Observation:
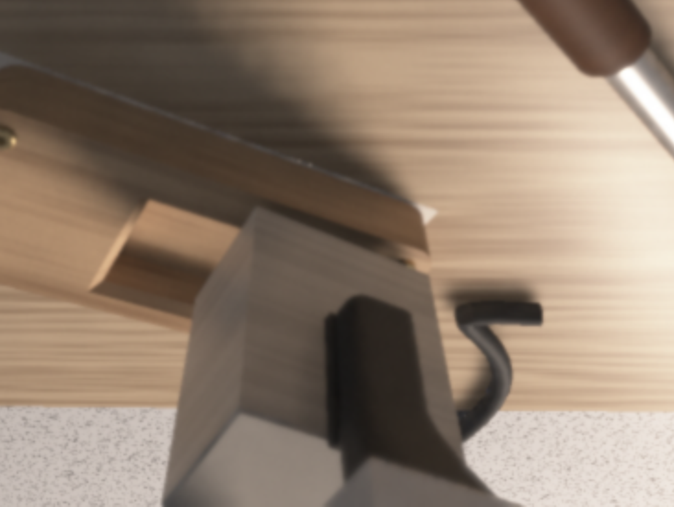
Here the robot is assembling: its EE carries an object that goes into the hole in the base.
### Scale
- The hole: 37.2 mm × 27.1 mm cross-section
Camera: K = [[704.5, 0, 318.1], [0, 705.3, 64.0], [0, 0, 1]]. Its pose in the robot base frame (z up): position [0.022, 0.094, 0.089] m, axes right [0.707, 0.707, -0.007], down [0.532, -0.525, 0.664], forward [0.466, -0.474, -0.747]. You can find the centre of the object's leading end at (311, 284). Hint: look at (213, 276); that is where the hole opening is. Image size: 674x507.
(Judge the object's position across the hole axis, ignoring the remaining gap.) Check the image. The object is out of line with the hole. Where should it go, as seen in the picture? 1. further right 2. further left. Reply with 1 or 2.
2
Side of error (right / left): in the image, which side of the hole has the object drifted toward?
Right
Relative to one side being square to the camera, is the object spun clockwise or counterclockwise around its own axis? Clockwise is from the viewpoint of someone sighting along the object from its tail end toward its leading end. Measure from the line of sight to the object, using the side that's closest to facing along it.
clockwise
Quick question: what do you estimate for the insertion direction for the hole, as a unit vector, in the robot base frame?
[0.02, -0.07, -1.00]
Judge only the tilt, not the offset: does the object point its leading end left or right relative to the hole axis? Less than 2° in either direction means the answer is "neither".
neither
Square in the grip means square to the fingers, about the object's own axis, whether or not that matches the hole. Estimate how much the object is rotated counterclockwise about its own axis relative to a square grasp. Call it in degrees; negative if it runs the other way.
0
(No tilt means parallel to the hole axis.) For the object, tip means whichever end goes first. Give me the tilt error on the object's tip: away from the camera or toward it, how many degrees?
Away from the camera, 7°
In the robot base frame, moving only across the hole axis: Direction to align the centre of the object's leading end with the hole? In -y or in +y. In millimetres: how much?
-y, 14.7 mm
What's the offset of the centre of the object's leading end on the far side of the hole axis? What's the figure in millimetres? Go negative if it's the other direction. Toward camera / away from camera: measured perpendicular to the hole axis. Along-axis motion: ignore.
-3.1
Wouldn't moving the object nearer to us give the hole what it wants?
No
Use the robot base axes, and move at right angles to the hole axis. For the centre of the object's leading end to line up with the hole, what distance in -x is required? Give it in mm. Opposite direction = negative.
12.3
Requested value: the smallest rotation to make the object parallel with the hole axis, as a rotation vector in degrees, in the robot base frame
[5, 6, 0]
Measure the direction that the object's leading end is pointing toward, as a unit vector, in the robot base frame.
[0.12, -0.15, -0.98]
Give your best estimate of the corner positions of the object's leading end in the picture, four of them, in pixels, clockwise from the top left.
(258, 206), (424, 273), (357, 350), (200, 294)
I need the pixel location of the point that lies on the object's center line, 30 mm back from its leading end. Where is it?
(312, 433)
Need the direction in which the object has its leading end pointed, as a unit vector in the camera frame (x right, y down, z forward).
[-0.02, -0.51, 0.86]
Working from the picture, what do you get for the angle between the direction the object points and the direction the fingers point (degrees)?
0°
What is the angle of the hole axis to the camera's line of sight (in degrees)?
55°
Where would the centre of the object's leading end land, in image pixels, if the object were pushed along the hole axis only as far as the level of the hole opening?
(311, 269)
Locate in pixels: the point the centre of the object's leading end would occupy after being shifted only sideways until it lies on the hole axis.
(212, 291)
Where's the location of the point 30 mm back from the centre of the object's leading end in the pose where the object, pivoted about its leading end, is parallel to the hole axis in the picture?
(315, 446)
